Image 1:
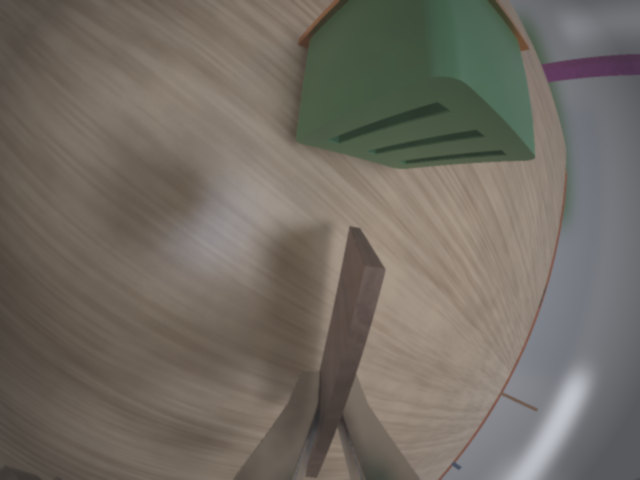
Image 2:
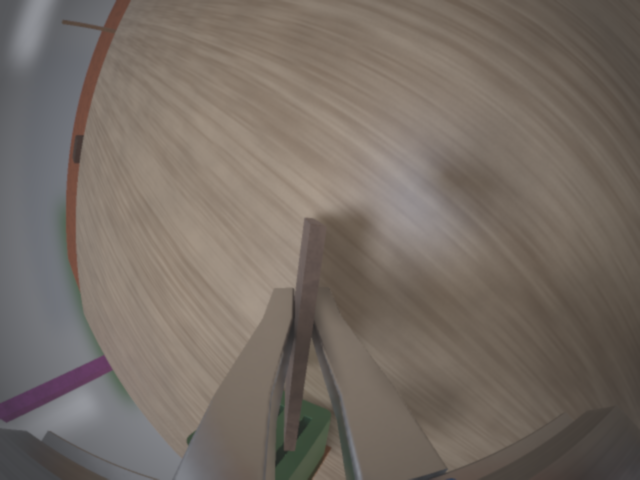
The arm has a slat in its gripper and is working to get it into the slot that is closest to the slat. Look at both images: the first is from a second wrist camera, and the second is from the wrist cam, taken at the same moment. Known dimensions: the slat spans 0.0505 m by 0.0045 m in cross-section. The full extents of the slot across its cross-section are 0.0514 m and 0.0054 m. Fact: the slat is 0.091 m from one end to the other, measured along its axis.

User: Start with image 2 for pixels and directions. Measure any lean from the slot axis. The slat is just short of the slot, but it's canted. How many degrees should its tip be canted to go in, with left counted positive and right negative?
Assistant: -4°

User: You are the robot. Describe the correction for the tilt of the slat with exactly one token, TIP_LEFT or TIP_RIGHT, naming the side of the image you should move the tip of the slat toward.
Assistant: TIP_RIGHT

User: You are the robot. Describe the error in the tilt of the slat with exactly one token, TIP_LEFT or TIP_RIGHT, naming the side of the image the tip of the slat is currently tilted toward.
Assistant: TIP_LEFT

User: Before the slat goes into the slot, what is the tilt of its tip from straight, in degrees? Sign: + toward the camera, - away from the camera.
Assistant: +7°

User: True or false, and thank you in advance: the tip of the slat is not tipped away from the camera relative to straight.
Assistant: True

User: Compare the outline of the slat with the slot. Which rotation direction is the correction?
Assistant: Clockwise

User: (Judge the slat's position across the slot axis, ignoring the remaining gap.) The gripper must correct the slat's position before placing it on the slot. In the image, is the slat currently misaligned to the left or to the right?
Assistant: To the right

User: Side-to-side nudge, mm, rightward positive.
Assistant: -1 mm
